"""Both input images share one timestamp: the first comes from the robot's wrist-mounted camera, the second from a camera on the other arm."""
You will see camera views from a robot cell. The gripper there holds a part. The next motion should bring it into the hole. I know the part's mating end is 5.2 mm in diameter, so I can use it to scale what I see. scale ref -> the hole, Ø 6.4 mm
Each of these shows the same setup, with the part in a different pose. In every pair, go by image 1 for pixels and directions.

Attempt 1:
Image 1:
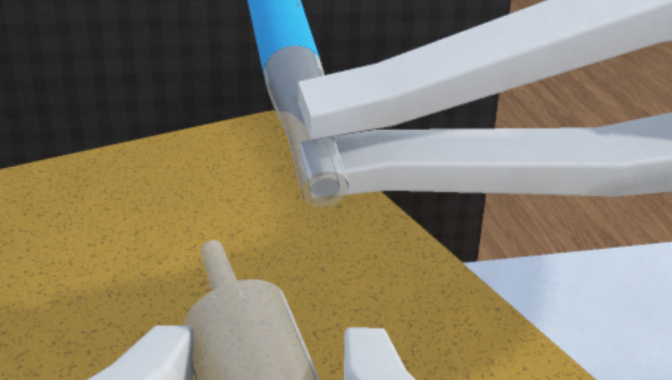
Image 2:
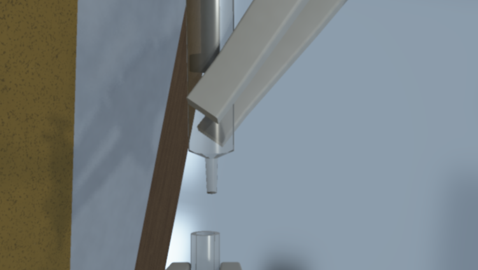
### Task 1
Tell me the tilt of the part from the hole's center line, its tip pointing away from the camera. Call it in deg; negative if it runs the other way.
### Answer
-0.8
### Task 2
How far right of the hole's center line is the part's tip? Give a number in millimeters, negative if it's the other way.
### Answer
-24.5
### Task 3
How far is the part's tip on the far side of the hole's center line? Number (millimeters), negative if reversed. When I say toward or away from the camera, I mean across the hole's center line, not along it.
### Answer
-2.4
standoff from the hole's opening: 12.4 mm

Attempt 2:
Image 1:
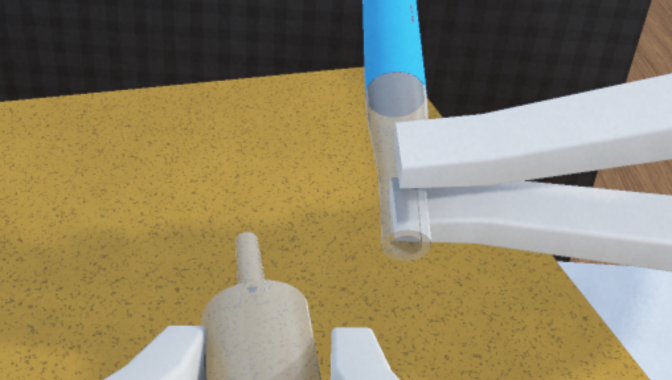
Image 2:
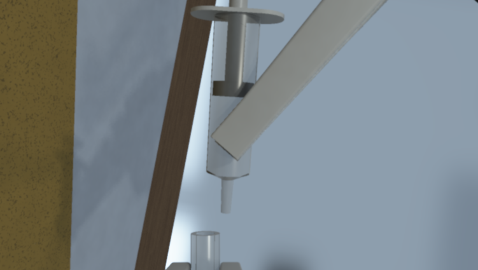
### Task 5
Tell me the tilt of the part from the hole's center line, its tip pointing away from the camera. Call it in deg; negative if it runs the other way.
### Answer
3.8
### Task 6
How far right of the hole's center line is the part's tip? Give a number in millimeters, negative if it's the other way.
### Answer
-31.5
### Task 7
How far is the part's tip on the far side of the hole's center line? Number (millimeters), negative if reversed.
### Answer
-5.6
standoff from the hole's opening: 3.6 mm

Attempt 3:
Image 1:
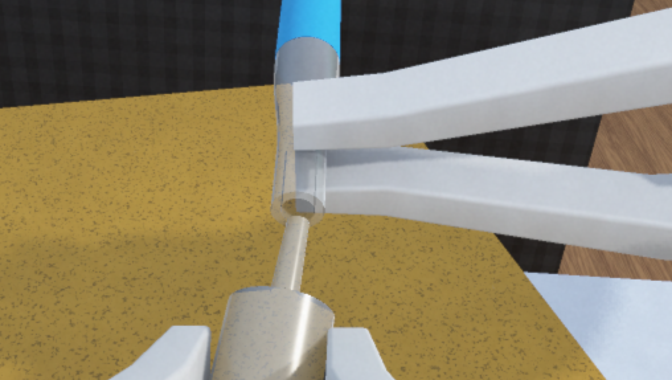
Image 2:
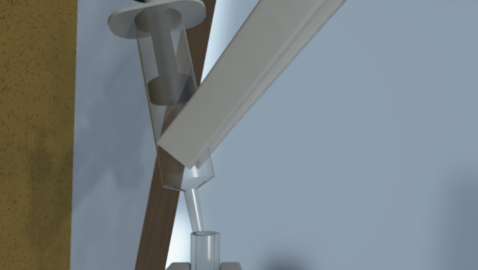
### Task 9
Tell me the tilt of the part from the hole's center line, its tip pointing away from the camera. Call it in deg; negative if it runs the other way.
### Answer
-12.7
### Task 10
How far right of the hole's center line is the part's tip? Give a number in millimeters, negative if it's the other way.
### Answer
0.3
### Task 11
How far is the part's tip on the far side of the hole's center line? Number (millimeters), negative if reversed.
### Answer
2.3
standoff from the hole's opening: 0.7 mm

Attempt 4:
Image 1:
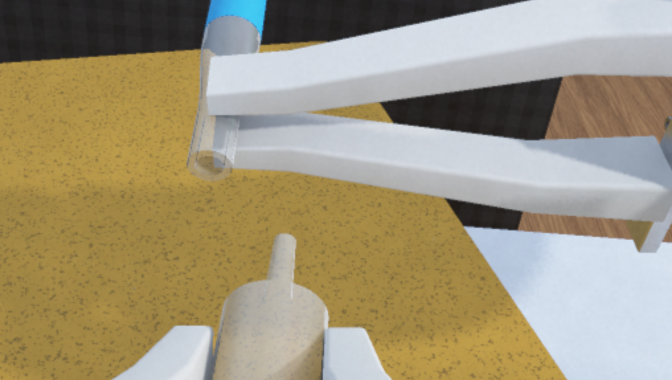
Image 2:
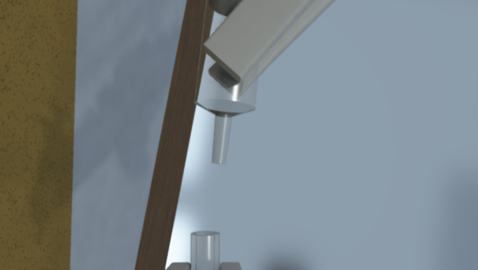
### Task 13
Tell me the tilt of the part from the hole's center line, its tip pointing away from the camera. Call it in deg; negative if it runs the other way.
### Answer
5.7
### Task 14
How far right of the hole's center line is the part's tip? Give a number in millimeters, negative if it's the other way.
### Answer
17.3
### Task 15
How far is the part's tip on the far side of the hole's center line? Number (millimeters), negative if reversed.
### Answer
-7.7
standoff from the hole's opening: 23.9 mm

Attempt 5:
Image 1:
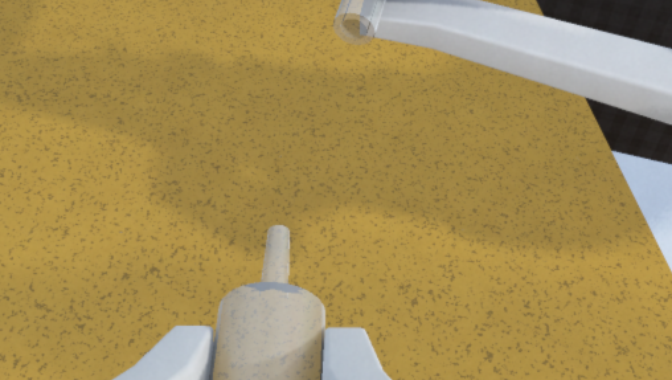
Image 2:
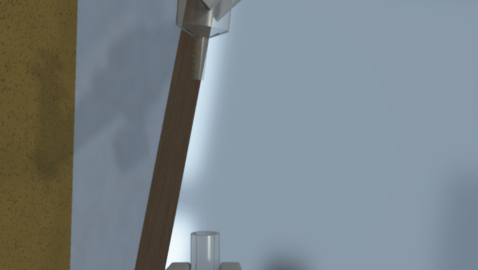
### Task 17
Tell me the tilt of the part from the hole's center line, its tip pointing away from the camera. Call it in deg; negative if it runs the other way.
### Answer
10.0
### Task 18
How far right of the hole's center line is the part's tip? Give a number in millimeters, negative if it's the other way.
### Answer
-0.9
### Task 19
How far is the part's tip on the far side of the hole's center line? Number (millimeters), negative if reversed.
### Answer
3.4
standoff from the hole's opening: 54.2 mm

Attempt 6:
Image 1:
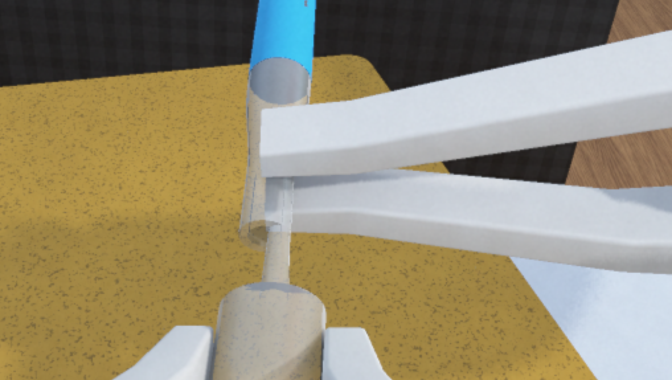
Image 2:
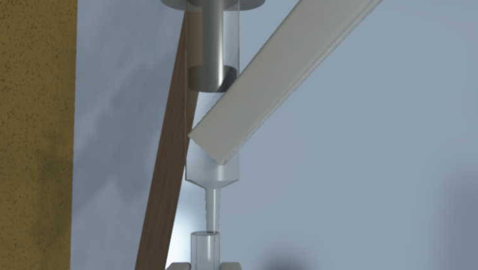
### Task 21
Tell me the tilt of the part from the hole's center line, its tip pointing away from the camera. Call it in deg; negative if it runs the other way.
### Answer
-0.2
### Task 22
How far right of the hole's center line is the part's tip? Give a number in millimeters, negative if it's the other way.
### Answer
2.8
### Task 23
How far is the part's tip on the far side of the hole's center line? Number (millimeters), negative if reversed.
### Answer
-3.0
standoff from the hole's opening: 0.9 mm
